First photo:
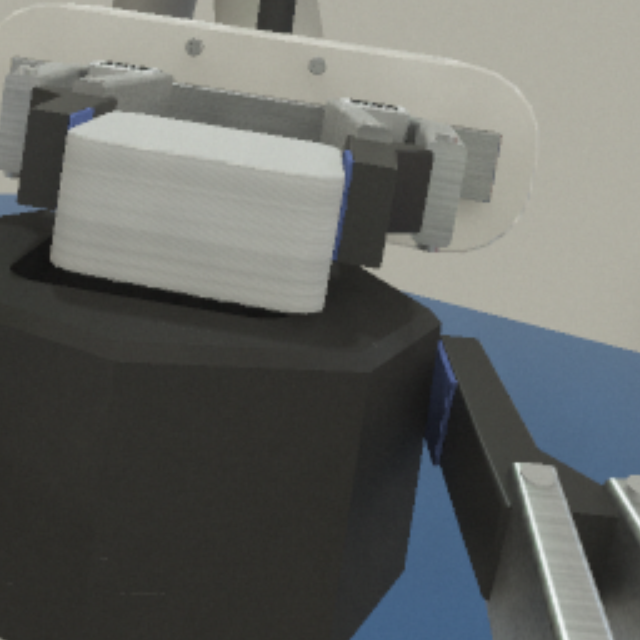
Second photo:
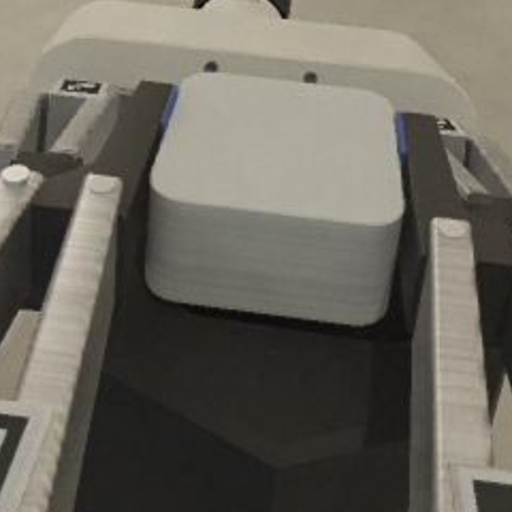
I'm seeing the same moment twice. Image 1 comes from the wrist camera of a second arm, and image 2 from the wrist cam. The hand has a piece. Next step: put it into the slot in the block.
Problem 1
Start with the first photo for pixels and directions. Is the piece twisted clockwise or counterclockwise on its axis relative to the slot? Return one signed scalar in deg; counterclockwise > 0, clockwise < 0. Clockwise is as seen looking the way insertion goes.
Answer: 0

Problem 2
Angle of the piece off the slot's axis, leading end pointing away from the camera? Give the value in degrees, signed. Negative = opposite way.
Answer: 1

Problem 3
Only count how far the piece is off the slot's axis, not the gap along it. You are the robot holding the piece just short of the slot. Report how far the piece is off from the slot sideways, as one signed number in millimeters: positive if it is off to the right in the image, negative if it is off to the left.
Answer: +5.8 mm
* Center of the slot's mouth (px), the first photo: (163, 266)
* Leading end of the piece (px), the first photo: (195, 260)
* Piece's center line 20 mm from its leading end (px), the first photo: (211, 155)
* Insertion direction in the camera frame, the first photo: [-0.12, 0.99, 0.09]
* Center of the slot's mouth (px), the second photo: (297, 239)
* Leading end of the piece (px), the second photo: (272, 230)
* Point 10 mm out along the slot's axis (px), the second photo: (303, 201)
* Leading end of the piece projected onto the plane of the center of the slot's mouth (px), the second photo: (271, 238)
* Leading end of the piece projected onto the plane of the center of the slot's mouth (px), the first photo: (194, 270)
